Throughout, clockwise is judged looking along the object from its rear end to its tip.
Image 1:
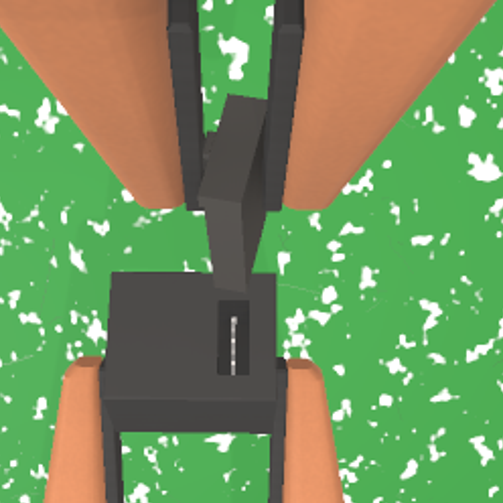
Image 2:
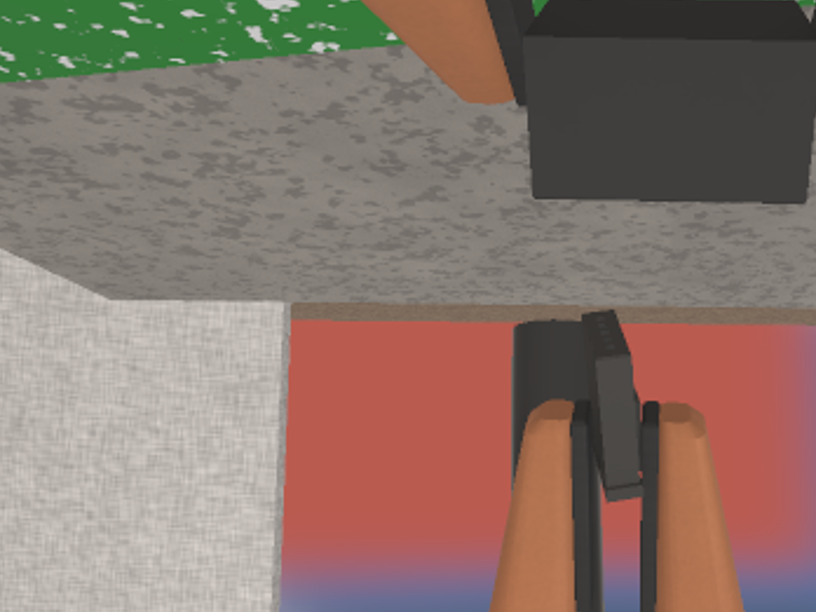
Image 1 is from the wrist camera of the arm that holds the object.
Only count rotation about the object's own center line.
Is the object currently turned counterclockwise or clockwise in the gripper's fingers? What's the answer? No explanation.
Clockwise
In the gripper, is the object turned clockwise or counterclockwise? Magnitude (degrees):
13° clockwise
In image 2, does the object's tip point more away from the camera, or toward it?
Toward
